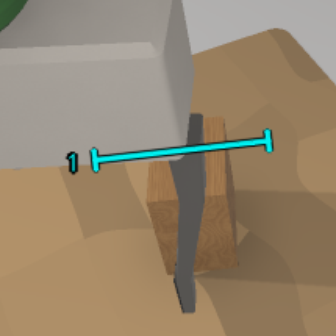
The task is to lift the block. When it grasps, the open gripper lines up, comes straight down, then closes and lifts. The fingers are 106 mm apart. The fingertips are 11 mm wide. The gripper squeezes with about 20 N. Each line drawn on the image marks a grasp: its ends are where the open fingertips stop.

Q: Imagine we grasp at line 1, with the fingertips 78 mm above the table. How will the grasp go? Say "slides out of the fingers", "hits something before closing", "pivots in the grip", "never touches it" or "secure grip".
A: never touches it
